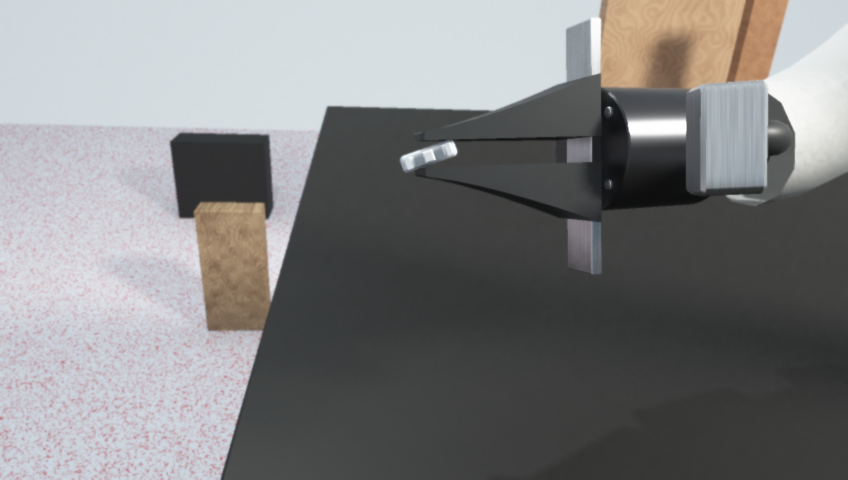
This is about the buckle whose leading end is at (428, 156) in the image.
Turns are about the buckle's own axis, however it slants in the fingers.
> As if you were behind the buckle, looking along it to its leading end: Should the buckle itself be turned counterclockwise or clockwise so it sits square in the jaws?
Counterclockwise
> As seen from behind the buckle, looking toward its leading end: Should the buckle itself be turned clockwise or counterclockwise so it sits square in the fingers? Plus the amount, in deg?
17° counterclockwise
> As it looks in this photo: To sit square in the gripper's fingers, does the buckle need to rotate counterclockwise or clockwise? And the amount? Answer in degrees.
17° clockwise
